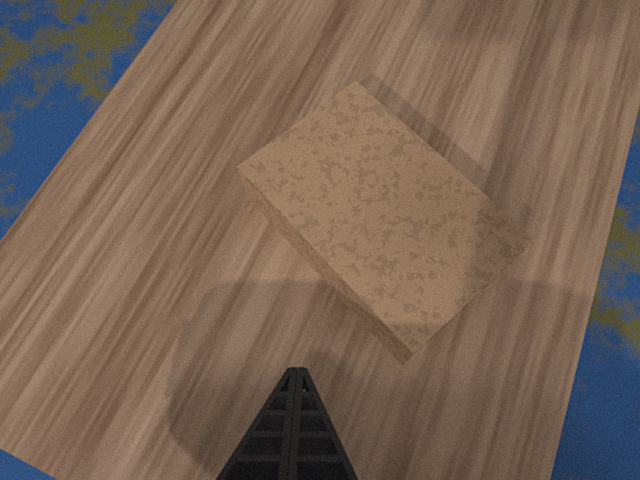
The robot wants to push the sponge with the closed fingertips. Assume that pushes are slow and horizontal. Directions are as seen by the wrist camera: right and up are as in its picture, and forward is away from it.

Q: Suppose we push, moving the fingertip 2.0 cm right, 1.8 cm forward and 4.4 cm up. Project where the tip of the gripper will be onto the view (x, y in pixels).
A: [355, 239]

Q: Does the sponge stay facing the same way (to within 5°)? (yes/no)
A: yes

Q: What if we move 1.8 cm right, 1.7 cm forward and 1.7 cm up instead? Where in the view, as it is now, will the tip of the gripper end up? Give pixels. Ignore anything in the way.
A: [350, 313]

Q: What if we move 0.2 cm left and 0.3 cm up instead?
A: [290, 364]

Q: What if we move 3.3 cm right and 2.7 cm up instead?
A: [395, 292]

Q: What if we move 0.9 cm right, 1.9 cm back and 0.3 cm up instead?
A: [326, 380]

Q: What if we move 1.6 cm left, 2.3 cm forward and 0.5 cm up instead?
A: [258, 345]

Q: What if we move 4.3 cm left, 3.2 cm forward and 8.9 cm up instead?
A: [192, 127]

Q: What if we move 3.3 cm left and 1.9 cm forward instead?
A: [210, 359]
